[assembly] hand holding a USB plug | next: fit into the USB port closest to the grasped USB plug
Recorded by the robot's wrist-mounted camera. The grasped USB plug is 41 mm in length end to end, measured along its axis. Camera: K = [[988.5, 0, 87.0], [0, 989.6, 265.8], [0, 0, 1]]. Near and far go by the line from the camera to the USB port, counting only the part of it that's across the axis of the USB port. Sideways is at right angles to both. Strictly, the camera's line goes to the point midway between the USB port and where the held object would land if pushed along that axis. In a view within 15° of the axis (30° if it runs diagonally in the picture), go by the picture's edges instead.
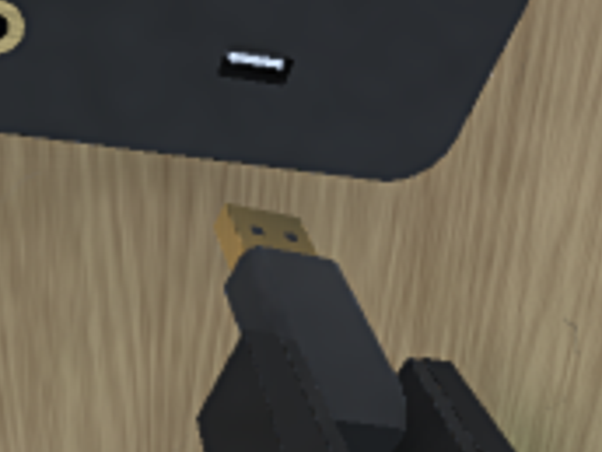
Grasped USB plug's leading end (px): (255, 221)
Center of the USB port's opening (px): (255, 67)
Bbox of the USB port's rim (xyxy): [216, 48, 295, 85]
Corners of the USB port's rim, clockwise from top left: (225, 48), (295, 59), (284, 85), (216, 75)
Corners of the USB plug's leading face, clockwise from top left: (224, 201), (299, 216), (285, 240), (211, 226)
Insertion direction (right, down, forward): [-0.15, -0.62, 0.77]
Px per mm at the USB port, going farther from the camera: 5.0
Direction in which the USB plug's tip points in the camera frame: [-0.14, -0.64, 0.75]
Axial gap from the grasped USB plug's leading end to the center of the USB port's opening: 35.1 mm
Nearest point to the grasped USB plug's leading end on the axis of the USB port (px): (325, 185)
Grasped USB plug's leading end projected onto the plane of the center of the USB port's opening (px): (198, 99)
